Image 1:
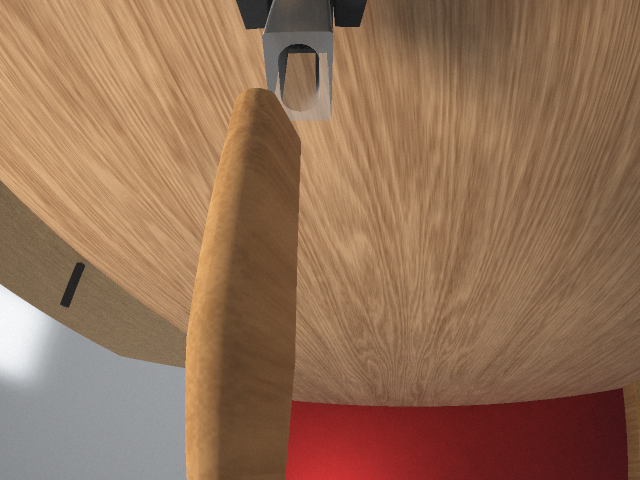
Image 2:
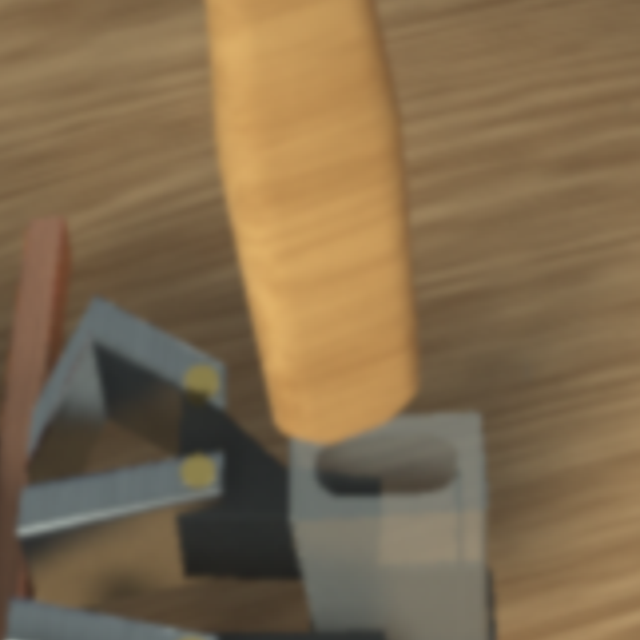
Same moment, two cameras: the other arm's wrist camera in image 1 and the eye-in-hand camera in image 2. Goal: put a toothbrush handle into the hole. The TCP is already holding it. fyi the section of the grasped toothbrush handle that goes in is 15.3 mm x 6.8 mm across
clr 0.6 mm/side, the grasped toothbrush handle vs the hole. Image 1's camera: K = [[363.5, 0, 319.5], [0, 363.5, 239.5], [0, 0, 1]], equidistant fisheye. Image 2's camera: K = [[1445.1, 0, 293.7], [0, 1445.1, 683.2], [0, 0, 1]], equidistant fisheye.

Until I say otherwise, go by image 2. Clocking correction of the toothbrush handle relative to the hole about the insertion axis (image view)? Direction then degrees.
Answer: CW 21 deg

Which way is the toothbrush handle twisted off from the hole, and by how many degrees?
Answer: Counterclockwise, 21°

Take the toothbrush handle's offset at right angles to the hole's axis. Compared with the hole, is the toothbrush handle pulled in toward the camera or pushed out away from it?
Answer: Pulled in

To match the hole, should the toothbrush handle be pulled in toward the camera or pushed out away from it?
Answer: Pushed out

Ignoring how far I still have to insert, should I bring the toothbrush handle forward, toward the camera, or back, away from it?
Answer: I should bring it back.

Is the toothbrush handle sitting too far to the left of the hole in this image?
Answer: Yes

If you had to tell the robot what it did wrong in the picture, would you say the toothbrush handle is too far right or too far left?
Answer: I'd say it's too far left.
